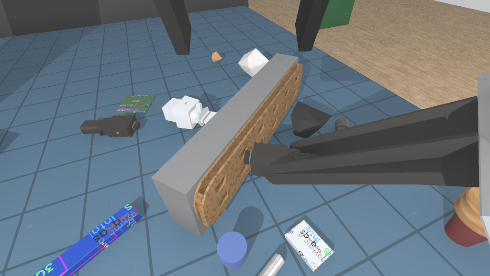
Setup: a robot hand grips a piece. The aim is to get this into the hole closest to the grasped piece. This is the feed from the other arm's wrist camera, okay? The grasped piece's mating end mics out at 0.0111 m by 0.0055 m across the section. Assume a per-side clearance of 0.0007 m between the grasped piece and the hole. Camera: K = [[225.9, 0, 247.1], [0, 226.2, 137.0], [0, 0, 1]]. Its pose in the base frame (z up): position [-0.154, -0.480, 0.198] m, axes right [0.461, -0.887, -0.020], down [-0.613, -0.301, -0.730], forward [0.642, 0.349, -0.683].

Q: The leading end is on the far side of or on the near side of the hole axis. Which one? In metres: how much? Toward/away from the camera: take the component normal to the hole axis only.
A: Can't tell exactly from this view: probably between 0.007 m to the near side and 0.003 m to the far side. I'd look again from closer, or from another side.
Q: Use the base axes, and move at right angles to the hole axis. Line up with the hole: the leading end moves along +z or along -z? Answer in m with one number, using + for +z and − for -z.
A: 0.000
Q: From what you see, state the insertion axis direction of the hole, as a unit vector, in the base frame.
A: [0.00, 1.00, 0.00]
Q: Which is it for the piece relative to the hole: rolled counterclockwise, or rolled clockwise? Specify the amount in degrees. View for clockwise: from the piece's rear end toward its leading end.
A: Can't tell exactly from this view: probably between 21° clockwise and 12° counterclockwise. A closer look or another angle would help.
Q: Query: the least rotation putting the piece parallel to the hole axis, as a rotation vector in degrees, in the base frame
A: [-2, 0, -20]
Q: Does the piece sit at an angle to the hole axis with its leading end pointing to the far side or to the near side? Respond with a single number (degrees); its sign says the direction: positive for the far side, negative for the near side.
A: -14
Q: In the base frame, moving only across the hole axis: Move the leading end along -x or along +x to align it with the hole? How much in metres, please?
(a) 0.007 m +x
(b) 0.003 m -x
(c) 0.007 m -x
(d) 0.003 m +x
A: d
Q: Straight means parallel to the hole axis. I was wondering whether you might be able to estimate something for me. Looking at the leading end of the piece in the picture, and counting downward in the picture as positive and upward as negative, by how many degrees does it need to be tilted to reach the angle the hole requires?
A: -15°
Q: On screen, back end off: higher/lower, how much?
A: Higher, 15°
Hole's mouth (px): (243, 153)
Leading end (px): (244, 157)
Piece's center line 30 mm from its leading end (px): (282, 161)
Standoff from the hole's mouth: 0.003 m
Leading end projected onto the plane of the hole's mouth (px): (241, 156)
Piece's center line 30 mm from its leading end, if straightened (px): (280, 171)
